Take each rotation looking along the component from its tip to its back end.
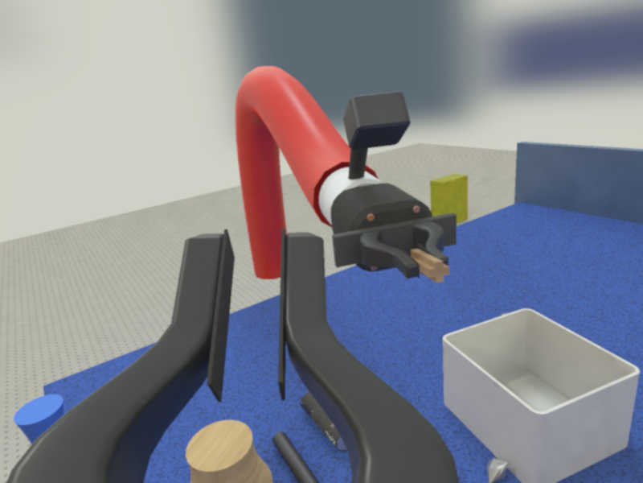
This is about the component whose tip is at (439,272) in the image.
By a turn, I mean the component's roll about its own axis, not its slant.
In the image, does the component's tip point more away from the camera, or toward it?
toward
